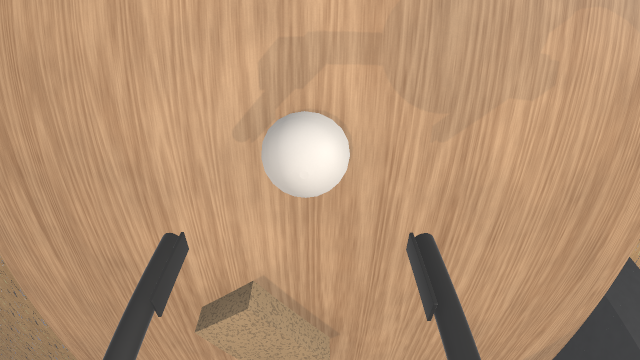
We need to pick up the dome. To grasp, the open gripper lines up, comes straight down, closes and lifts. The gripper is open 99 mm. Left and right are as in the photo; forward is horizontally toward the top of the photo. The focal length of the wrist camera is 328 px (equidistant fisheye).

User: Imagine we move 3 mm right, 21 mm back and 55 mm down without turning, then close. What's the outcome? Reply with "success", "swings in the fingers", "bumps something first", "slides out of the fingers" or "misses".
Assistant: misses

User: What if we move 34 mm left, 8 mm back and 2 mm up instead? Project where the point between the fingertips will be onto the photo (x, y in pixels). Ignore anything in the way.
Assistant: (221, 256)

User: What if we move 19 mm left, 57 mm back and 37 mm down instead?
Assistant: (272, 271)

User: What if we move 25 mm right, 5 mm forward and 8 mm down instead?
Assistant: (351, 221)

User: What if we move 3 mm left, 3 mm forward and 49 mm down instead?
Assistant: (294, 180)

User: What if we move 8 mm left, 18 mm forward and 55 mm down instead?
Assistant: (285, 151)

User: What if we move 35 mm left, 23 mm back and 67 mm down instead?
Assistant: (248, 200)

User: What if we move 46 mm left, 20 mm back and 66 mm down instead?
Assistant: (230, 197)

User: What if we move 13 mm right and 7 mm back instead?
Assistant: (324, 254)
